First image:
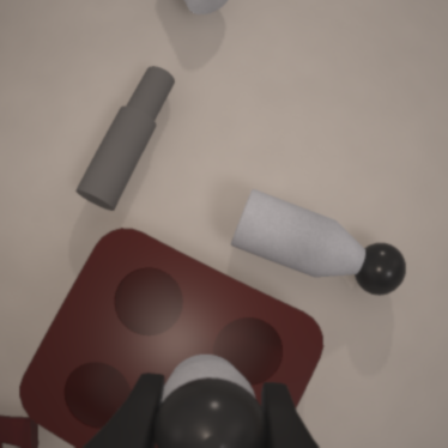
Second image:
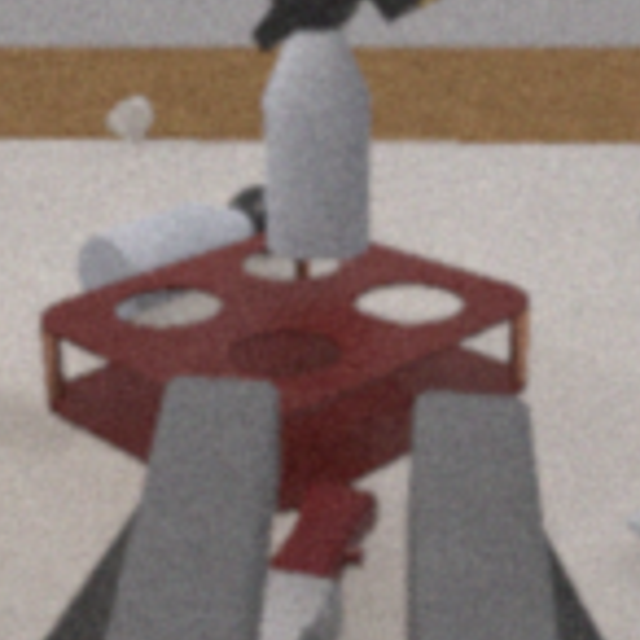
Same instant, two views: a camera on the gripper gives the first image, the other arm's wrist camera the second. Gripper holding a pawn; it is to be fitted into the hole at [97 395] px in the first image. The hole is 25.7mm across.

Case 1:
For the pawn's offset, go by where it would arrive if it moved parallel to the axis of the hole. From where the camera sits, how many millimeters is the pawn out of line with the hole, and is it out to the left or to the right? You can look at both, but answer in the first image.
39 mm, to the right

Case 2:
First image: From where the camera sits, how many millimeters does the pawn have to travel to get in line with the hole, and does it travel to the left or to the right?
39 mm, to the left

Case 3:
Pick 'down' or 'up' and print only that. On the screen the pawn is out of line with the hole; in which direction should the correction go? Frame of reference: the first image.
down

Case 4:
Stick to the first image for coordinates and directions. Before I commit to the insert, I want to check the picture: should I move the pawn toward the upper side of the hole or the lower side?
Move it toward the lower side in the picture.

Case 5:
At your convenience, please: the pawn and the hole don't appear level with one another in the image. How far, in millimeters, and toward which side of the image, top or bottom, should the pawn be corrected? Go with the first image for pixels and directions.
Toward the bottom, 5 mm
